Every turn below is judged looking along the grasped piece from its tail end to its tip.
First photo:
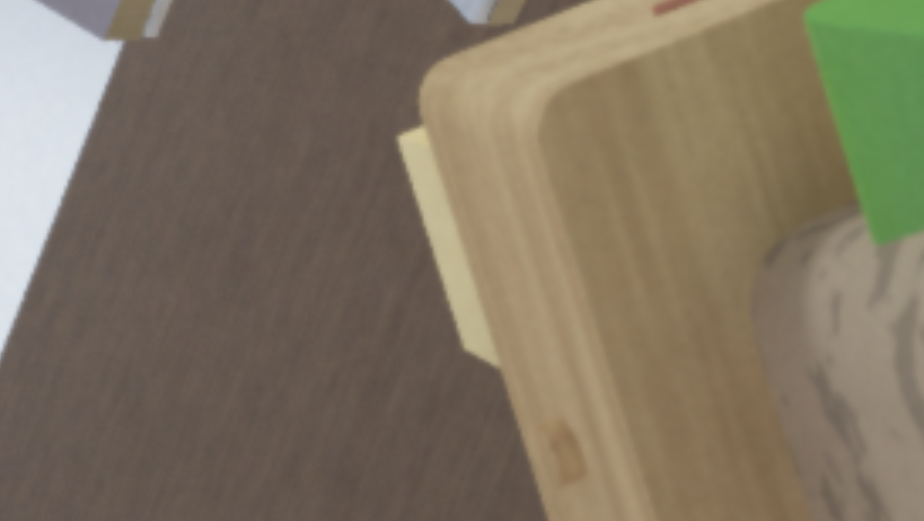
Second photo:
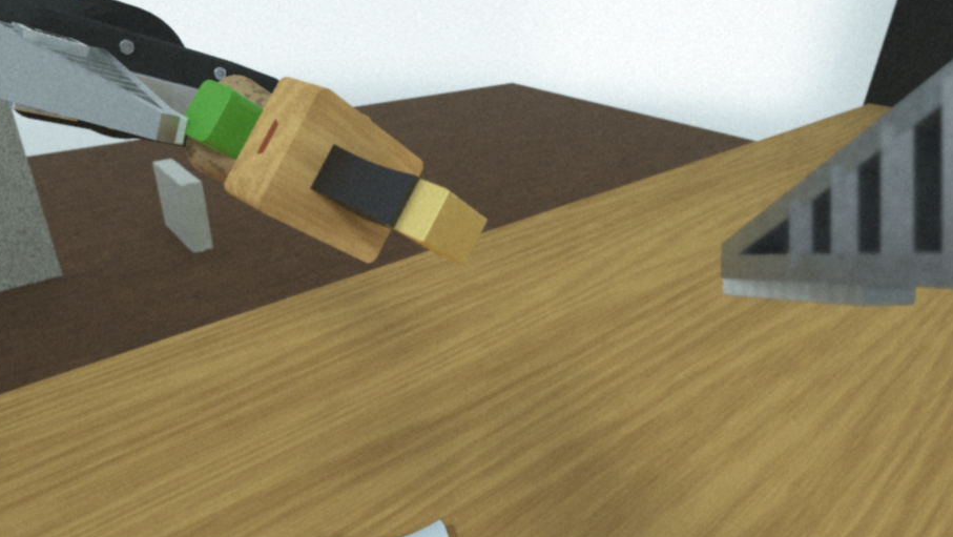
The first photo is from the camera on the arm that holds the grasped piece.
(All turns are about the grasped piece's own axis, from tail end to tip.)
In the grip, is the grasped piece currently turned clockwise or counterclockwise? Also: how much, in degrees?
Counterclockwise, 17°
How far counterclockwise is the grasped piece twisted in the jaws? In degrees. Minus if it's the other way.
17
